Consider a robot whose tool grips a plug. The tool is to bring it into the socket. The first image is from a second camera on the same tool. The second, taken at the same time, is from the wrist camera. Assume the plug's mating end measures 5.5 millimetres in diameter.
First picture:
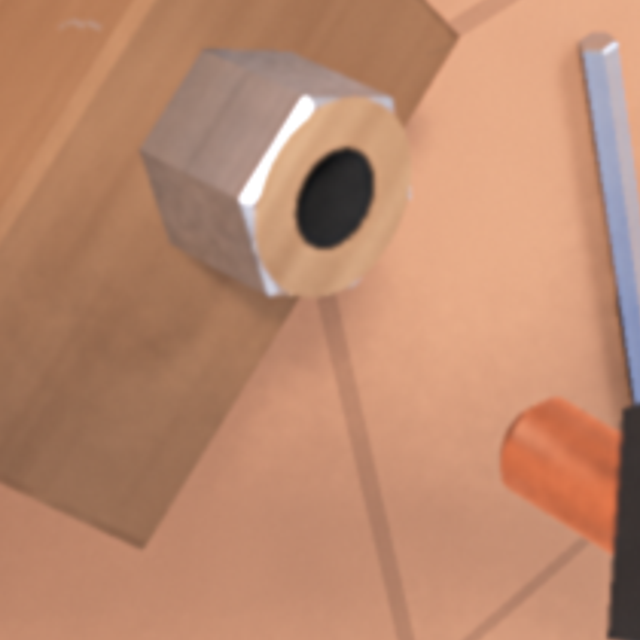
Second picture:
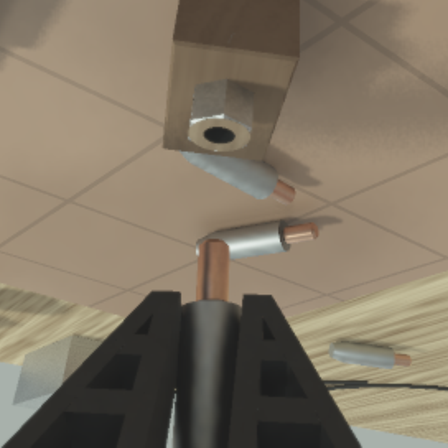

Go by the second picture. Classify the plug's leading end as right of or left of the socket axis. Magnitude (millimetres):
right, 0.9 mm
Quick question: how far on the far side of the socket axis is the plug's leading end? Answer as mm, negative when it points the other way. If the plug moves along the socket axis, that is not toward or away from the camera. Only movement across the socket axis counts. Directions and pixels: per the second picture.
6.7
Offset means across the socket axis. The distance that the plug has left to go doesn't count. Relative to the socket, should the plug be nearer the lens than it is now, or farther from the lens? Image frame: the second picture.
Nearer
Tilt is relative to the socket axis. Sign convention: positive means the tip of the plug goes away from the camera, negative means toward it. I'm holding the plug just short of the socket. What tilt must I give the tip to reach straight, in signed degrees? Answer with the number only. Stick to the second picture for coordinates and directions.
3.3
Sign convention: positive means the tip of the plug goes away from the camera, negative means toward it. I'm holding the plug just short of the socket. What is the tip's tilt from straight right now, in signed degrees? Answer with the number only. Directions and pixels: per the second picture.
-3.3
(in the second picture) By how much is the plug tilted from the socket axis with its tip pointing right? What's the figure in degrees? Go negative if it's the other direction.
-2.7
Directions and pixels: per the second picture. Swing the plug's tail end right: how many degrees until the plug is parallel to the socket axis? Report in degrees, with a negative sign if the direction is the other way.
-2.7
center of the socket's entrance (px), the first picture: (335, 198)
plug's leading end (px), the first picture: (525, 437)
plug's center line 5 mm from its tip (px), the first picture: (598, 482)
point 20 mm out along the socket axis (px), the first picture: (612, 334)
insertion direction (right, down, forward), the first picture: [-0.80, -0.42, 0.43]
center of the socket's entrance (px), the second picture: (219, 135)
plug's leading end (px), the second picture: (214, 242)
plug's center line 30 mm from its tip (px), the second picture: (206, 443)
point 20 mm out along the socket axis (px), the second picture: (209, 238)
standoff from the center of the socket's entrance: 17.8 mm
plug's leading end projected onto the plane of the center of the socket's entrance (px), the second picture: (222, 153)
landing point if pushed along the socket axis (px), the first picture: (286, 310)
